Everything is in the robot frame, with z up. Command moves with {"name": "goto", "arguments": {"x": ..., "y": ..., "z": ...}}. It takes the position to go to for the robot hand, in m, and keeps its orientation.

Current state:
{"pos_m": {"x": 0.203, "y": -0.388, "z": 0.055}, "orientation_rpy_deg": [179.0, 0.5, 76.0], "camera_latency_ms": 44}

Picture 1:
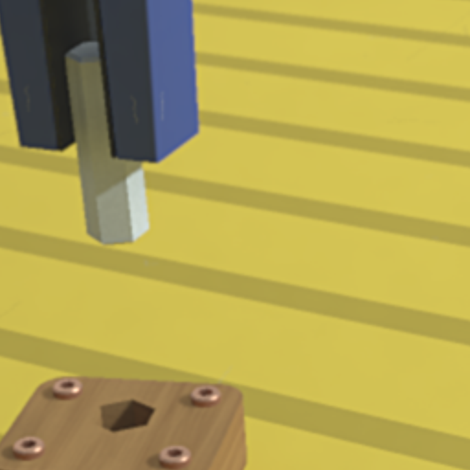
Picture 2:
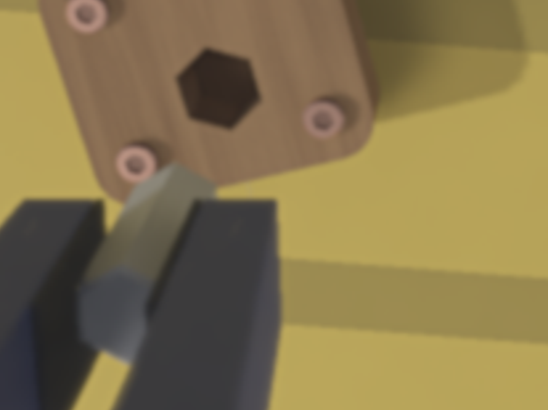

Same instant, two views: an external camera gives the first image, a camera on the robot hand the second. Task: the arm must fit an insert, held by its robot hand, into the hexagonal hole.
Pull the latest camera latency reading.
44 ms
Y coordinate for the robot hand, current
-0.388 m
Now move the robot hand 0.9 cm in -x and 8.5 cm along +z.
{"name": "goto", "arguments": {"x": 0.194, "y": -0.388, "z": 0.140}}
